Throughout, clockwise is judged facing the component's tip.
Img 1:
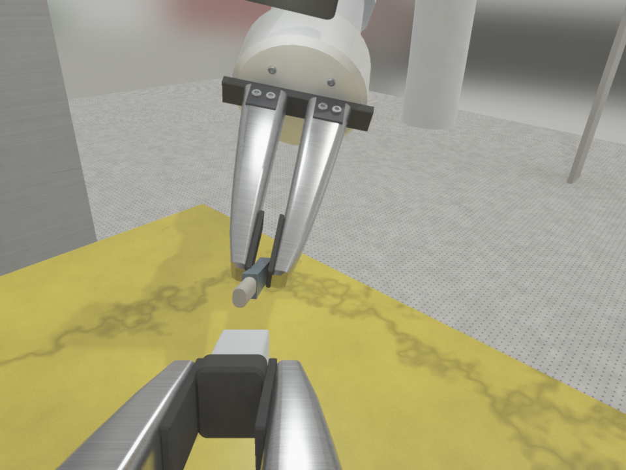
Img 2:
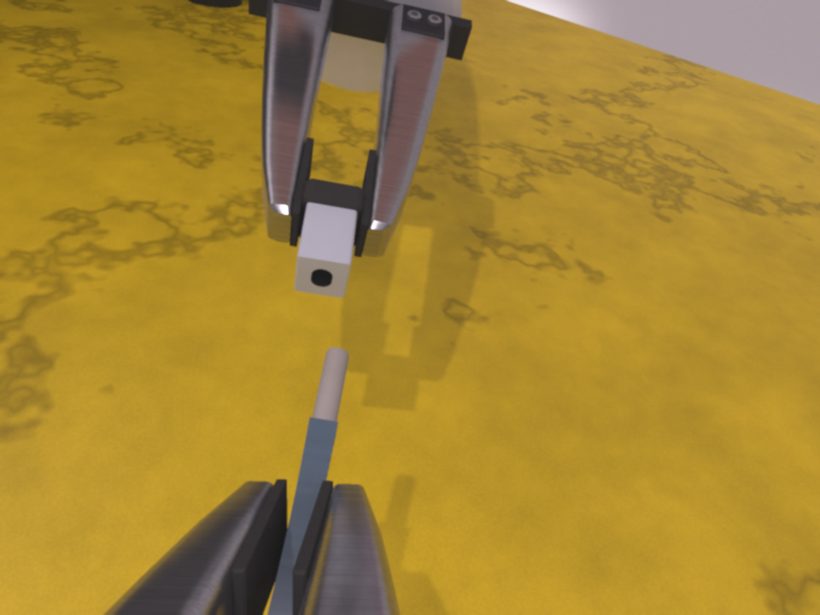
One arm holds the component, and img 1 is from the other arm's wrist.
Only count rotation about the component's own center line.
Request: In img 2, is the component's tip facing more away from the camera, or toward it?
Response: Away
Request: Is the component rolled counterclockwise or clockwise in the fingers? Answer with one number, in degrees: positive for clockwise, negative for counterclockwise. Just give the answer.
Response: -8
